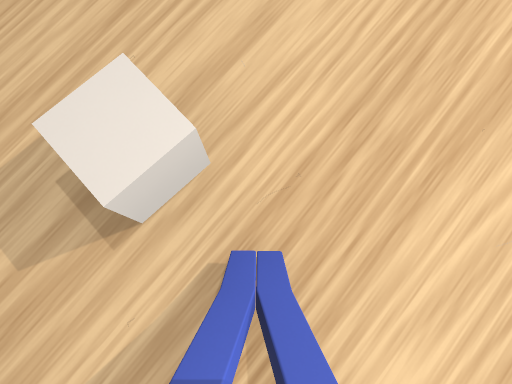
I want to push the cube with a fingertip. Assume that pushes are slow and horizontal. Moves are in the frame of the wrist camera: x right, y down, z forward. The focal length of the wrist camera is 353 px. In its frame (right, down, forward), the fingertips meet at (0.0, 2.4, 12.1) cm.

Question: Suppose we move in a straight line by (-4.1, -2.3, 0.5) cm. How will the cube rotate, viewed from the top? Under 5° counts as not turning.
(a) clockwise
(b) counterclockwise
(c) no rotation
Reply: a

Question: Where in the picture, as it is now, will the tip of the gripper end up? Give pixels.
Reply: (141, 193)

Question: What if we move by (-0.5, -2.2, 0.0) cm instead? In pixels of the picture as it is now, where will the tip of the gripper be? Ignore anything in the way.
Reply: (242, 197)
